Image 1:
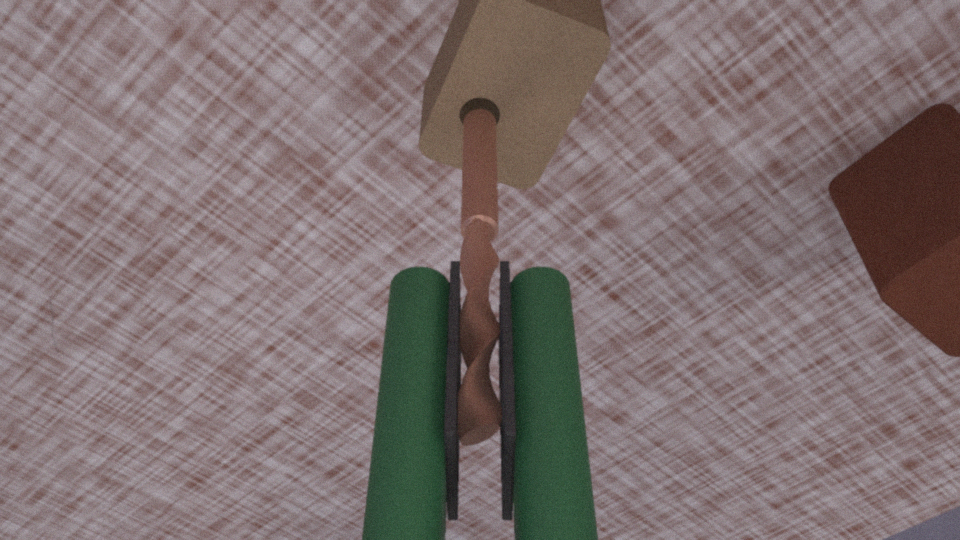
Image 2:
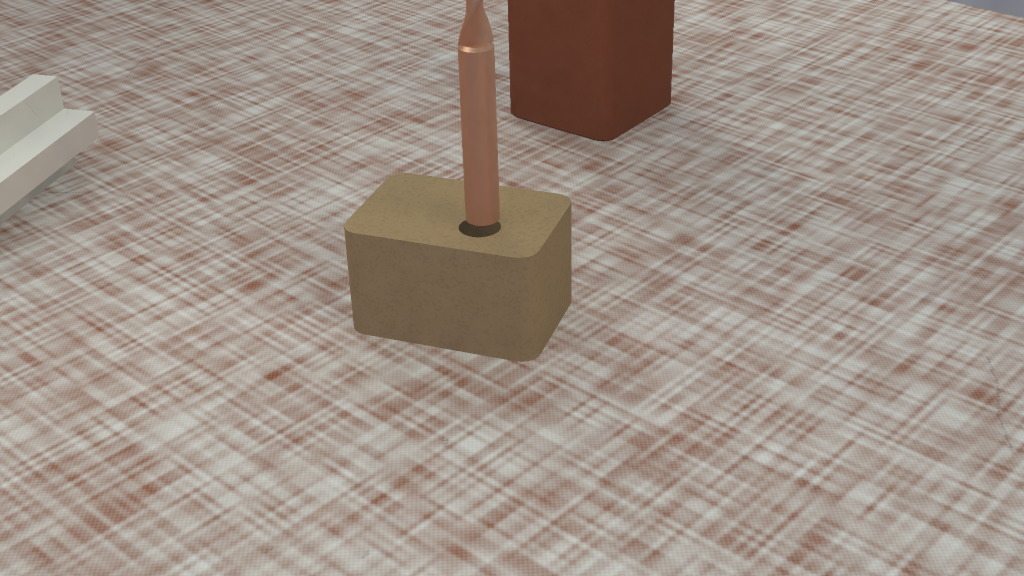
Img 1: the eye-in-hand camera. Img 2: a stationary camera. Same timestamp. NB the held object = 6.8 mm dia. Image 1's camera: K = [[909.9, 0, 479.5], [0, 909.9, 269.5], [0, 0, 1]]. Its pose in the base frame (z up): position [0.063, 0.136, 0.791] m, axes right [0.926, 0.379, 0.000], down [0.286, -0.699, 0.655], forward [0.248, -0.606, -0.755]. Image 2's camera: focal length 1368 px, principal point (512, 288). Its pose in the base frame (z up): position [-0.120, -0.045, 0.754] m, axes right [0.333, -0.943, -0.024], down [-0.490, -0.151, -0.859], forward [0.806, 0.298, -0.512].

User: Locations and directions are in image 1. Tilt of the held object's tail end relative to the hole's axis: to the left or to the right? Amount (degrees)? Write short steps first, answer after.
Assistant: Leading end at (479, 121)
50 mm back along its center line: (479, 281)
If it were straight, that would be at (479, 281)
The difference has a component of 0.0 px to the left
At about 6.03 px/mm, that's 0.0 / 6.03 = 0.0 mm
Its tail end leans asin(0.0 / 50) = 0° that way
Answer: 0°
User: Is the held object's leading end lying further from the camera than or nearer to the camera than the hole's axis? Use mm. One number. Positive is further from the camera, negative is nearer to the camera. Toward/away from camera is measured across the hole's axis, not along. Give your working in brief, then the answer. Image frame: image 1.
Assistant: Image 1: leading end at (479, 121), hole at (479, 115)
Image 2: leading end at (482, 220), hole at (479, 227)
Let g be the gap along the axis, d the offset away from image 1's camera, and s the offset to the right in image 1
s ≈ 0.0 mm
In image 1 it looks 1.3 mm out along the axis: 0.52 g + 0.85 d = 1.3
In image 2 it looks 1.2 mm out along the axis: 0.88 g + 0.47 s = 1.2
Solving: g = 1.4 mm, d = 0.7 mm
Answer: 0.7
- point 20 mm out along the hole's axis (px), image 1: (479, 170)
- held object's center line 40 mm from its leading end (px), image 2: (475, 26)
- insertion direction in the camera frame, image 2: [0.02, 0.86, 0.51]
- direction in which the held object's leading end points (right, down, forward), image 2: [0.02, 0.86, 0.51]
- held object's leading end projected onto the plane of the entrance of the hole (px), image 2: (483, 226)
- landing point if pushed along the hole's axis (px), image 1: (479, 118)
